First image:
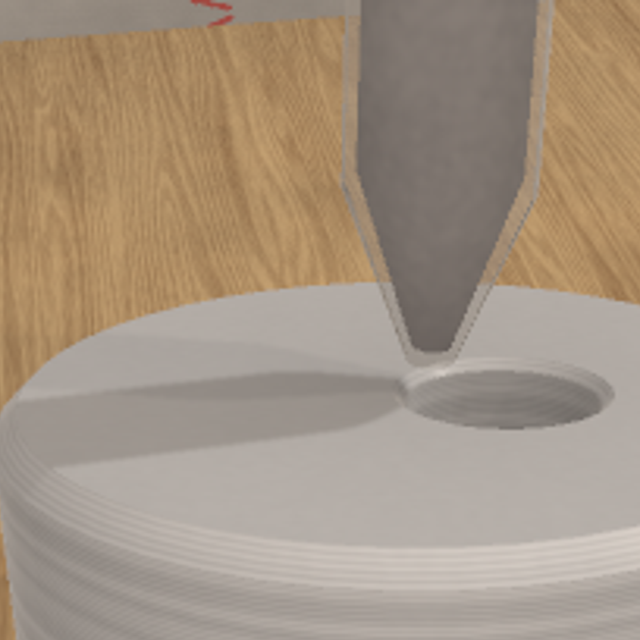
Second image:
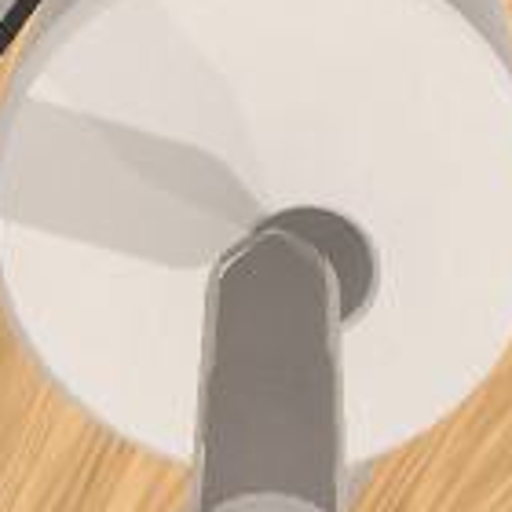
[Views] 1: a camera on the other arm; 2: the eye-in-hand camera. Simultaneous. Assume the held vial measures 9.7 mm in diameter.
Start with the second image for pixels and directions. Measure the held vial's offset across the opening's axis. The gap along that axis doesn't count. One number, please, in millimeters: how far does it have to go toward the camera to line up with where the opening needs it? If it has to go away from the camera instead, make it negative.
-3 mm
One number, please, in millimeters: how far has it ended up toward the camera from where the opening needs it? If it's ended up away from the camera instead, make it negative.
+3 mm
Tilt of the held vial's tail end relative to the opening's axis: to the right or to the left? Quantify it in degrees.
1° right
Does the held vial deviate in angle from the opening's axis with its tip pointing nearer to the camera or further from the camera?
nearer
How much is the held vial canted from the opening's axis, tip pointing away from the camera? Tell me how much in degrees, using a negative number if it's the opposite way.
-3
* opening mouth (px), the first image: (503, 390)
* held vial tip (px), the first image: (430, 360)
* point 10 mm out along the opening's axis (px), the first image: (509, 192)
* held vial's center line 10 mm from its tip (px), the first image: (440, 162)
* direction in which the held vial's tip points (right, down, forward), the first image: [-0.05, 0.84, 0.53]
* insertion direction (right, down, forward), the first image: [0.00, 0.86, 0.51]
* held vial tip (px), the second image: (273, 243)
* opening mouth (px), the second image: (306, 273)
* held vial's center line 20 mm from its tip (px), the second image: (271, 371)
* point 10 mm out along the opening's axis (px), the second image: (304, 328)
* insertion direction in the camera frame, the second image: [0.03, -0.56, 0.83]
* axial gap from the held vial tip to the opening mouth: 1 mm
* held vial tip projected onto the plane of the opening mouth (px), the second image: (274, 236)
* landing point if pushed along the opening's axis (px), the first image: (430, 385)
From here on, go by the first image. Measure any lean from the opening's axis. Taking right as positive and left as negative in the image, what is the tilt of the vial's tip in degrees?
-3°
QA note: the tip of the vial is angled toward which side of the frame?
Left
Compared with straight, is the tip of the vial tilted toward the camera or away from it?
The tip is tilted 2° away from the camera.
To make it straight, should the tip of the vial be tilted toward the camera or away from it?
The tip should be tilted 2° toward the camera.
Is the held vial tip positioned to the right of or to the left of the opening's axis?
left
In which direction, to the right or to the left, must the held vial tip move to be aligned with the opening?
right
